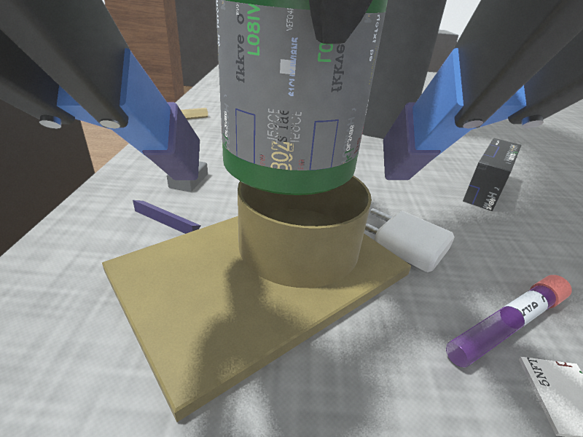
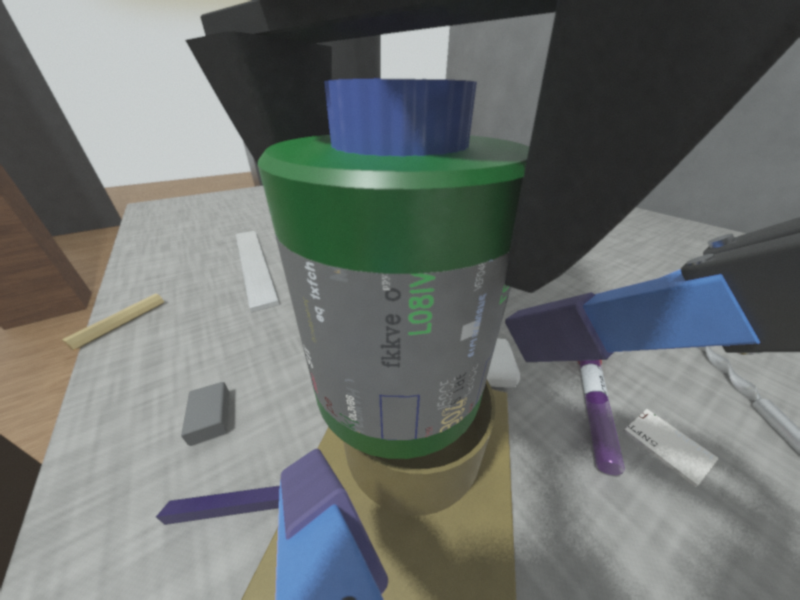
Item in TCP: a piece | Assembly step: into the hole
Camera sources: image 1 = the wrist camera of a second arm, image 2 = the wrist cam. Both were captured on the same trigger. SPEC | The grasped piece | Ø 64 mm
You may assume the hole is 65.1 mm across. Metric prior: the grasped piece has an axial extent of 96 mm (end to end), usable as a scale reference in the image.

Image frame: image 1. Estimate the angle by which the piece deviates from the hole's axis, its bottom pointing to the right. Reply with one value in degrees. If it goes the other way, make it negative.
0.0

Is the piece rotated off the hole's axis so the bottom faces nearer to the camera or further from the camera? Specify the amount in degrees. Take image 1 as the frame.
0.0°

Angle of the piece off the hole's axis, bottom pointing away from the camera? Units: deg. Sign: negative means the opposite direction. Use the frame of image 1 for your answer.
0.0

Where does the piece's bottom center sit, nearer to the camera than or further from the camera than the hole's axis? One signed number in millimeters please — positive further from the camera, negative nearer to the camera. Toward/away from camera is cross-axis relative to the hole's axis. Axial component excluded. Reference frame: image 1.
+0.4

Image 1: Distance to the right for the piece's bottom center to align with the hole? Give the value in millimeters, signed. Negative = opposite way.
+8.8

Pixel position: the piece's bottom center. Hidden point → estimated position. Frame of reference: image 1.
(289, 163)

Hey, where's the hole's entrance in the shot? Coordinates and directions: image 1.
(304, 189)

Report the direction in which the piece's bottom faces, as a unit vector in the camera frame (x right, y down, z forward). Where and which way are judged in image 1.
[-0.07, 0.82, 0.56]

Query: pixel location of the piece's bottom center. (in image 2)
(398, 379)

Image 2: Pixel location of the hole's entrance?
(415, 390)

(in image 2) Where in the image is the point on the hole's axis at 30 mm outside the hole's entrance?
(418, 340)

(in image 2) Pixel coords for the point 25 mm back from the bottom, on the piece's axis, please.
(398, 332)

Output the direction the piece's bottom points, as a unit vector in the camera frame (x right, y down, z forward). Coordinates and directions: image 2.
[0.00, 0.83, 0.56]

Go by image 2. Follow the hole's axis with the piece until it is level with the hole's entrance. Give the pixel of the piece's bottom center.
(397, 399)

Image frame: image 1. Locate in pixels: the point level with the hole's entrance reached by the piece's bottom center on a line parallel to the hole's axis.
(287, 187)

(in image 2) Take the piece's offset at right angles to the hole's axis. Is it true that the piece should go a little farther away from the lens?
Yes

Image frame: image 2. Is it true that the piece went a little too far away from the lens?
No

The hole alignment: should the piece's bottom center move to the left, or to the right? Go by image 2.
right

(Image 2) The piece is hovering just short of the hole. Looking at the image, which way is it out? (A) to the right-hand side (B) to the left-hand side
B

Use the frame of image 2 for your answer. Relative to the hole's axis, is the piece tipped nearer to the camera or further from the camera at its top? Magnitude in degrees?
0.0°
